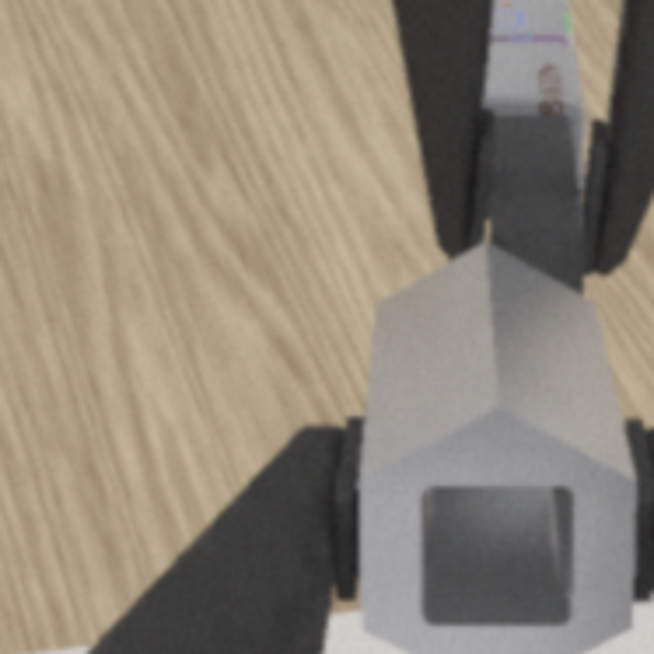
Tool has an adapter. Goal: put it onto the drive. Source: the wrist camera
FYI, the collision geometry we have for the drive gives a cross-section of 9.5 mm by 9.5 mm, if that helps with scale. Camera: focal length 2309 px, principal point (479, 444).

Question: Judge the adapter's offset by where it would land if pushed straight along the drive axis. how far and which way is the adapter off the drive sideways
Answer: 5 mm left
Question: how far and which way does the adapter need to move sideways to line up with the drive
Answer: 5 mm right
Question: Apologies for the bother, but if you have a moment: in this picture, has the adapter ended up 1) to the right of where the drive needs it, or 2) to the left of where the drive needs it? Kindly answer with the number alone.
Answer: 2
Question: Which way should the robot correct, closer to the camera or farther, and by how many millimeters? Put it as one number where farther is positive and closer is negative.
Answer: +4 mm
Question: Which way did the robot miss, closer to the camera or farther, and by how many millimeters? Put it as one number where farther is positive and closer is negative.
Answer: -4 mm
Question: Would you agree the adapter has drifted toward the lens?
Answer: Yes
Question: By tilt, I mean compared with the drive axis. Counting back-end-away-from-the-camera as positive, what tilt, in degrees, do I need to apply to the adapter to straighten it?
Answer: 2.1 degrees
